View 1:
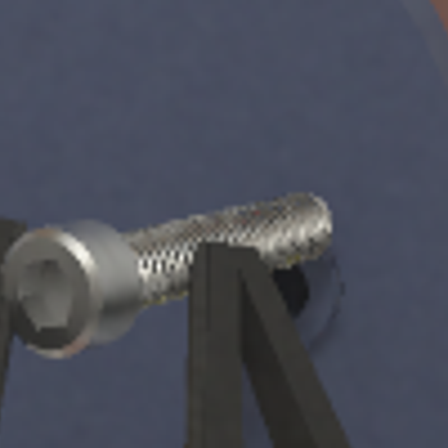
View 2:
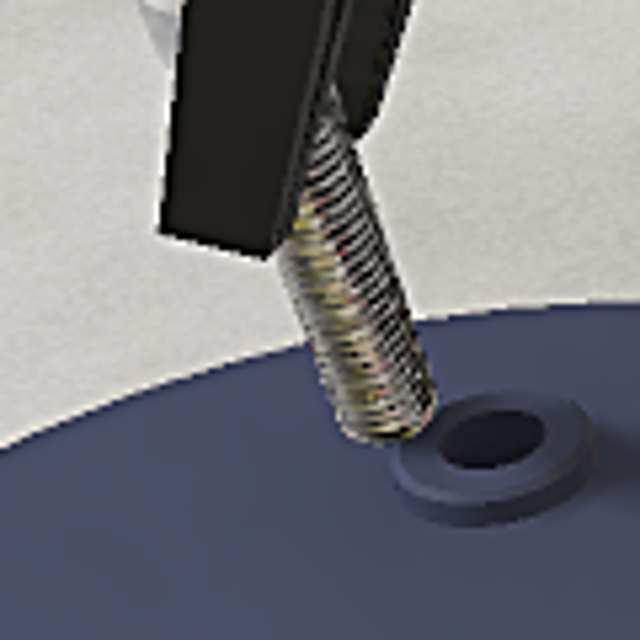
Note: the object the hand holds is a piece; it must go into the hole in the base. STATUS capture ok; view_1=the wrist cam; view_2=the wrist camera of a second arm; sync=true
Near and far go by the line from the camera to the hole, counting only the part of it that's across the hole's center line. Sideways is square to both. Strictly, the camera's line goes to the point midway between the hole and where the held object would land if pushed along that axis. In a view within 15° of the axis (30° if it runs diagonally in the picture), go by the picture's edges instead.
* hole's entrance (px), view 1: (274, 289)
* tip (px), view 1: (305, 225)
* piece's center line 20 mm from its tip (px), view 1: (165, 262)
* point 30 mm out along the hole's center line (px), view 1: (214, 388)
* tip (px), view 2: (389, 407)
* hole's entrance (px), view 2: (492, 439)
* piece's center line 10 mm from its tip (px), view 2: (345, 288)
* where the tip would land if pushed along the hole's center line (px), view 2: (392, 424)
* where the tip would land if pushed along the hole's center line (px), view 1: (307, 222)
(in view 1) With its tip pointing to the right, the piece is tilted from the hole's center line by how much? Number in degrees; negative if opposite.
22
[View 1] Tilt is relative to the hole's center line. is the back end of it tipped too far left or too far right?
left
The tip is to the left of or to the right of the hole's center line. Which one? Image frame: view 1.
right
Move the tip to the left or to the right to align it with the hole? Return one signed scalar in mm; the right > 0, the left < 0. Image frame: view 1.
-2.5
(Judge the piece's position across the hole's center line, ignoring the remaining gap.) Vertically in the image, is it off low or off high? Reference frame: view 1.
High
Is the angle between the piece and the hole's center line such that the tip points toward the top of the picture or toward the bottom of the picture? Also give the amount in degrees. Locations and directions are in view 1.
1 degree down
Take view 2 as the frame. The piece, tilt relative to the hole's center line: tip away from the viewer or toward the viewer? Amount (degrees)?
21 degrees away
